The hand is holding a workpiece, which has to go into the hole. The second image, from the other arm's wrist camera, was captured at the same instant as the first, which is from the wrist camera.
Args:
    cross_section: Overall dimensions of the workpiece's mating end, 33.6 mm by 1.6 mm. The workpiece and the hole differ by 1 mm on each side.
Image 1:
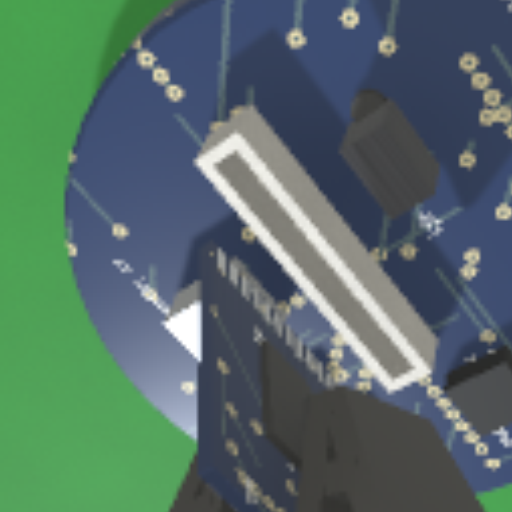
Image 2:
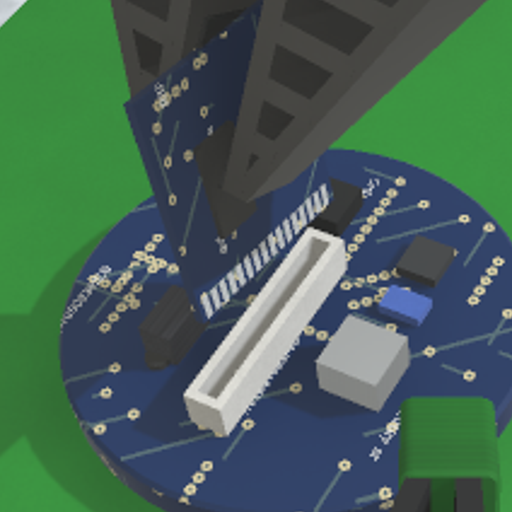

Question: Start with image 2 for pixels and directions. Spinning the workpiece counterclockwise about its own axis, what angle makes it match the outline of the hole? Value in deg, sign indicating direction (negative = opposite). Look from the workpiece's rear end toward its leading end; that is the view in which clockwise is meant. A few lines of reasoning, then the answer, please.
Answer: Across its leading end, its midline runs from (200, 323) to (330, 199)
Matched to the hole, that would run from (205, 325) to (325, 198)
So it's rolled about 3° clockwise
Answer: 3
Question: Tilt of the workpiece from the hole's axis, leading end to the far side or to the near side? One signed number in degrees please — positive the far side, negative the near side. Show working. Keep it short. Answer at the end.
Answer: Leading end at (268, 258)
30 mm back along its center line: (218, 77)
If it were straight, that would be at (239, 104)
The difference has a component of 35.4 px to the far side
At about 5.02 px/mm, that's 35.4 / 5.02 = 7.1 mm
Its rear end leans asin(7.1 / 30) = 14° that way, so its leading end points to the near side
Answer: -14
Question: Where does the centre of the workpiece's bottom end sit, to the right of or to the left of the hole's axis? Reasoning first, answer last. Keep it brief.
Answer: Leading end at (268, 258), hole at (266, 314)
Gap along the axis ≈ 12.4 mm
Pushed straight in, it lands at (278, 311)
Its miss has a component of 12.2 px right
Scale that way ≈ 6.28 px/mm
Offset = 12.2 / 6.28 = 1.9 mm
Answer: right
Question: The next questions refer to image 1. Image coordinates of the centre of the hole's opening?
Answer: (319, 272)
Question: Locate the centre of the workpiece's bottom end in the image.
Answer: (298, 347)
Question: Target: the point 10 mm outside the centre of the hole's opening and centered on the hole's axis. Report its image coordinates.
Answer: (304, 321)
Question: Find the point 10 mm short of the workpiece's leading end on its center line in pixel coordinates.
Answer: (304, 402)
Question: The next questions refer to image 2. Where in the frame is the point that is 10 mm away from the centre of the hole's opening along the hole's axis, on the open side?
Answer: (257, 272)
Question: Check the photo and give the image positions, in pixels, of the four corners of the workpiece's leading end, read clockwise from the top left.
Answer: (196, 322), (326, 198), (334, 200), (204, 324)
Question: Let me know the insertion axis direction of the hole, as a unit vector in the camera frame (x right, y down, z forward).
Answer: [0.04, 0.54, 0.84]
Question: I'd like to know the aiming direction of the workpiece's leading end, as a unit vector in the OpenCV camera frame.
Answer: [0.15, 0.70, 0.70]
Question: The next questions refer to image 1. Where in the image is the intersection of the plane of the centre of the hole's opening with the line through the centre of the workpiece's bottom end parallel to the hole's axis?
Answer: (317, 286)
